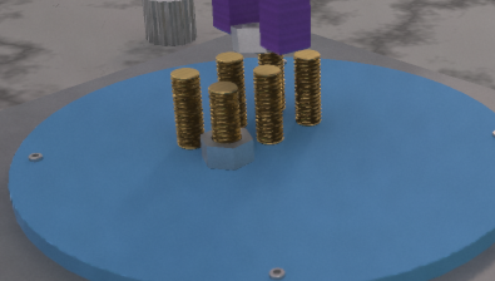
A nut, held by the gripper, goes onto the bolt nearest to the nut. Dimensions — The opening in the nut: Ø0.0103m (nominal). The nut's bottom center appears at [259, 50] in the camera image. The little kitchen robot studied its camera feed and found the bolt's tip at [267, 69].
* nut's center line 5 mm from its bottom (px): [257, 35]
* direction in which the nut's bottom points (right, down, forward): [0.04, 0.94, 0.33]
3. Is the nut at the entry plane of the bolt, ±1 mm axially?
no
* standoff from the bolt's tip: 7.3 mm
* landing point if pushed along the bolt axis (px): [260, 70]
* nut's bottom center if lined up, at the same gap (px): [266, 49]
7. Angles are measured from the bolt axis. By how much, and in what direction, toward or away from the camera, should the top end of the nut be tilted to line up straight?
12.6° toward the camera
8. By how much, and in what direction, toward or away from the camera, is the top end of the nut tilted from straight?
12.6° away from the camera
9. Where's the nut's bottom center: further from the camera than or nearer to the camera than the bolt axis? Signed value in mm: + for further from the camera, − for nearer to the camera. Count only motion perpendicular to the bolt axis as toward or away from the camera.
-0.5
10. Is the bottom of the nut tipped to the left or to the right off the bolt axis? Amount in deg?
right, 3.2 deg
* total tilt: 13.0 deg
